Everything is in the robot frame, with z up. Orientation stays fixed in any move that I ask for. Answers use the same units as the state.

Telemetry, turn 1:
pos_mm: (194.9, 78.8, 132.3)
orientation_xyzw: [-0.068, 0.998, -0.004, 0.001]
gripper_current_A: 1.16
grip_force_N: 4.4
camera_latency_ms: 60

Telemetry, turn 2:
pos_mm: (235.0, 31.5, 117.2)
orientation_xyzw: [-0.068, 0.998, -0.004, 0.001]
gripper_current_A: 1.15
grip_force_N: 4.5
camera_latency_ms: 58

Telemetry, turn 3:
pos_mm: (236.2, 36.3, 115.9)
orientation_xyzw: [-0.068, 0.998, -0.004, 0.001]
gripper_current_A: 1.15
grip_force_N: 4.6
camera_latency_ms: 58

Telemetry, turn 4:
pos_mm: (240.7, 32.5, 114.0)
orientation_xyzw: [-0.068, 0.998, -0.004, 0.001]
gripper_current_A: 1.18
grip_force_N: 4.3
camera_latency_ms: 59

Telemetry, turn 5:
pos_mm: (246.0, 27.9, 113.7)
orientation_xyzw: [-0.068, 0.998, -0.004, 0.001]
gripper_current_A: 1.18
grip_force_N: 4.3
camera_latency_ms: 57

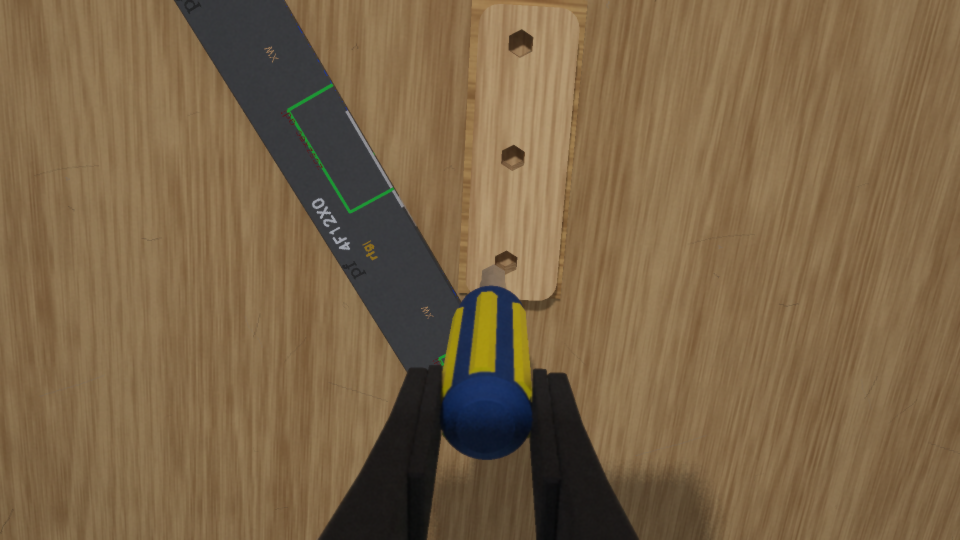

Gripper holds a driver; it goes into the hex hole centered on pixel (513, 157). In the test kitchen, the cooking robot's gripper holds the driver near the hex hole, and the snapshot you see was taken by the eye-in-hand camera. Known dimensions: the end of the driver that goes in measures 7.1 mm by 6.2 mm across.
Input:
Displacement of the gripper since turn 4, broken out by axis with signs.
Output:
(5.3, -4.6, -0.3)
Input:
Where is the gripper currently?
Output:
(246.0, 27.9, 113.7)
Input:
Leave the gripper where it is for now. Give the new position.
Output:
(246.0, 27.9, 113.7)
